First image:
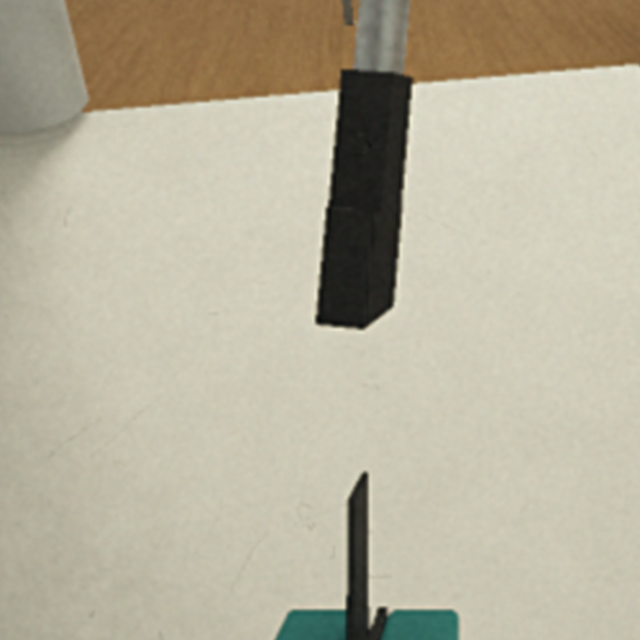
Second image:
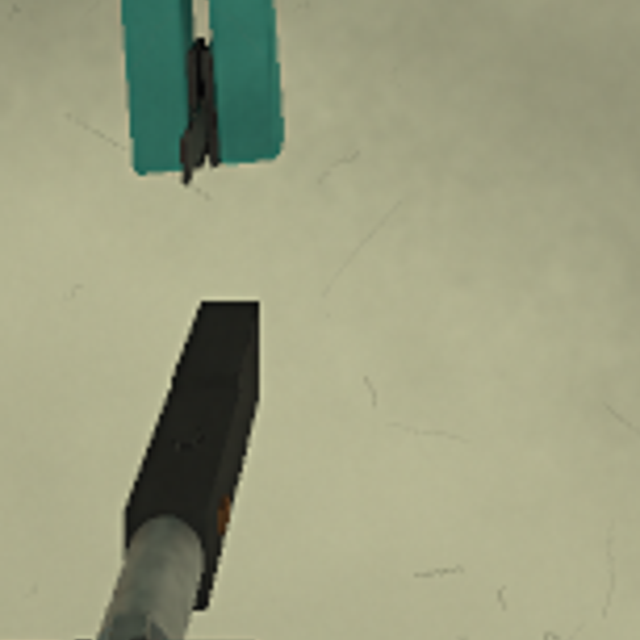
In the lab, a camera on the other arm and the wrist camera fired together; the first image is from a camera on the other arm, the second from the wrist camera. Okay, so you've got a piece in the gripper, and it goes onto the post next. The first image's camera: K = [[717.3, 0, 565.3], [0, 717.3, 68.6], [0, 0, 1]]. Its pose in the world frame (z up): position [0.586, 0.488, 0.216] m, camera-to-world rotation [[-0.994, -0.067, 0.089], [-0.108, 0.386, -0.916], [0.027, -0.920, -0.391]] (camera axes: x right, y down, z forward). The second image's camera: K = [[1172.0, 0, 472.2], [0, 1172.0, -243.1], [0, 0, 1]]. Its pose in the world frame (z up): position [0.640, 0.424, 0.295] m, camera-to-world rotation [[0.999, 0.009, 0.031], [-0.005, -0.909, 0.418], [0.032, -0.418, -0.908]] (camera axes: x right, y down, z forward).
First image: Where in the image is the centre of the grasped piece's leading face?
[356, 316]
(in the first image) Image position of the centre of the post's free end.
[358, 484]
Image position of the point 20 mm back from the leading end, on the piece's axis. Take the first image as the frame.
[370, 159]
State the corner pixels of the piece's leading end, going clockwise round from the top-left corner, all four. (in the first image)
[313, 326], [348, 303], [395, 308], [365, 331]
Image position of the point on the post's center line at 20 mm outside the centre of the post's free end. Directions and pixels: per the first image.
[359, 290]
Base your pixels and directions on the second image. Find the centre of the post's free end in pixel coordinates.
[184, 162]
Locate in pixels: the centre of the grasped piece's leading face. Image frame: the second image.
[230, 349]
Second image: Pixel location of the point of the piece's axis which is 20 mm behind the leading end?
[193, 470]
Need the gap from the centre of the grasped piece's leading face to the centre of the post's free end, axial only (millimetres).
11.8
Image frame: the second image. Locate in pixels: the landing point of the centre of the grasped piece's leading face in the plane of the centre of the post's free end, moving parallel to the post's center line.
[240, 300]
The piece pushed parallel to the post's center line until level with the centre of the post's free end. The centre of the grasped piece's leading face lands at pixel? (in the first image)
[355, 410]
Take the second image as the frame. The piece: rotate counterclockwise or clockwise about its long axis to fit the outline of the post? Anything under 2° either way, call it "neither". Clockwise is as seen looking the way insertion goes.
Counterclockwise
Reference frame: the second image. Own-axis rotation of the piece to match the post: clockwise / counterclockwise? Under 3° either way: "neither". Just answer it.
Counterclockwise
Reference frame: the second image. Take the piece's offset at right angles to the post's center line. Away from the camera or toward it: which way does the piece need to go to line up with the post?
toward
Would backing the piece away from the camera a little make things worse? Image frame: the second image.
Yes
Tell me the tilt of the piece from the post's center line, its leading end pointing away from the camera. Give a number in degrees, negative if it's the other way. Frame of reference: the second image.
-4
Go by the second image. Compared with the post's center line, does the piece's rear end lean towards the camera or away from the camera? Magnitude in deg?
4° away
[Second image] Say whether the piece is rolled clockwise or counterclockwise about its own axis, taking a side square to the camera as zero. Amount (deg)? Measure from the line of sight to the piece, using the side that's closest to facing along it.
17° counterclockwise
